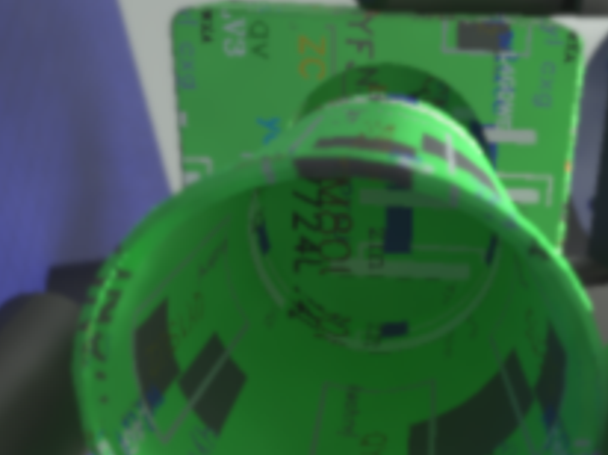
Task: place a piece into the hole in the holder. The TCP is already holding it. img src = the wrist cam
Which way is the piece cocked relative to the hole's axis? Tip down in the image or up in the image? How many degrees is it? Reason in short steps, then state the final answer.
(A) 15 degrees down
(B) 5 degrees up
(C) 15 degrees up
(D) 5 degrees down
Tip at (379, 217)
50 mm back along its center line: (351, 370)
If it were straight, that would be at (357, 336)
The difference has a component of 33.9 px down in the image
At about 8.24 px/mm, that's 33.9 / 8.24 = 4.1 mm
Its tail end leans asin(4.1 / 50) = 5° that way, so its tip points up in the image
Answer: B

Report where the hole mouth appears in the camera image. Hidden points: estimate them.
(386, 176)

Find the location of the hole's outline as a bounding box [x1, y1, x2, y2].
[280, 63, 492, 278]

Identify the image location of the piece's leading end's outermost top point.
(375, 93)

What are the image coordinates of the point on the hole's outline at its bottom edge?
(388, 278)

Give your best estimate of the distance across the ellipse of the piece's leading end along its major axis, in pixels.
241 px

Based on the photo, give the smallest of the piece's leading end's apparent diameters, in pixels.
229 px

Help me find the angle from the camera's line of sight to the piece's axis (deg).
20 degrees

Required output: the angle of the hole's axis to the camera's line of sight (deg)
13 degrees

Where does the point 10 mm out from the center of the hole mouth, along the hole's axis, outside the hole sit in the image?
(384, 188)

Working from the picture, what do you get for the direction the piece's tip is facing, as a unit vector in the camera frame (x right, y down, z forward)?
[0.01, -0.53, 0.85]

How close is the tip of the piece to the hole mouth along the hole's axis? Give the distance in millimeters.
Unclear when looking along the axis: about 22 to 40 mm. A look from the side would help.

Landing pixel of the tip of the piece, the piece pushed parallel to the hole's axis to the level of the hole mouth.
(386, 177)
